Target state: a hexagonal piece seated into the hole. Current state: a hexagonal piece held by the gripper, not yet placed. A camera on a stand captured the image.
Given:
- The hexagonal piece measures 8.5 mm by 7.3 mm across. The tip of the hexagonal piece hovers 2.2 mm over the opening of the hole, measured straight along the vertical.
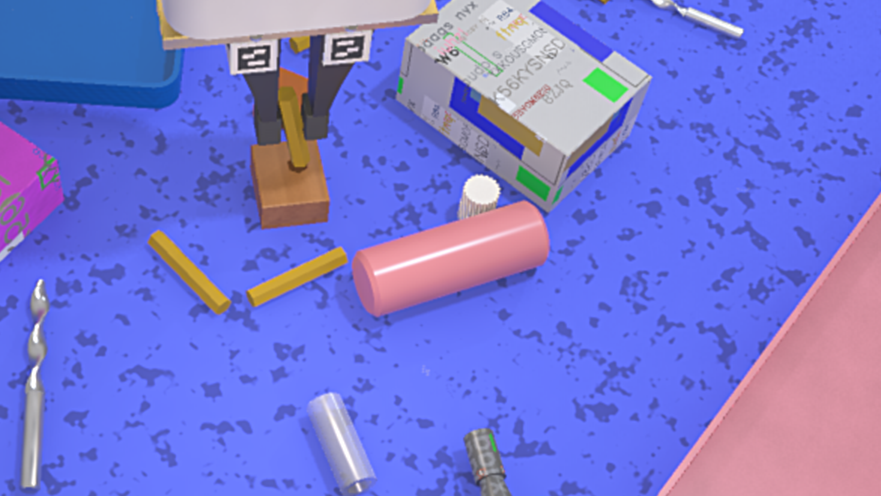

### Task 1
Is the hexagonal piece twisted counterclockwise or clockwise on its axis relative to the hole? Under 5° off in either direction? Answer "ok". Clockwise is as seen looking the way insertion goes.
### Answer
Counterclockwise

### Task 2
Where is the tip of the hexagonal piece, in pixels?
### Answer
(300, 159)

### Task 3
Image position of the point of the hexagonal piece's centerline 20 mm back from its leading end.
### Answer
(294, 130)

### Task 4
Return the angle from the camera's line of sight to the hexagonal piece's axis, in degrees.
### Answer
36

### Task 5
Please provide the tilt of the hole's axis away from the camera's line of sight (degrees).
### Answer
37

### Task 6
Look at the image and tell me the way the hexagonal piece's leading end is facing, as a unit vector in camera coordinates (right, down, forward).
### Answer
[0.12, 0.43, 0.89]

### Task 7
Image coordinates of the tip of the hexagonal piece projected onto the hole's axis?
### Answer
(297, 161)

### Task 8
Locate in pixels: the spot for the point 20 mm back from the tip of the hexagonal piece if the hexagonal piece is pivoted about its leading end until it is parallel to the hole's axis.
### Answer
(302, 129)

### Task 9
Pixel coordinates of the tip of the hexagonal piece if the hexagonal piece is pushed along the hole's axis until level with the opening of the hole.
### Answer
(300, 162)
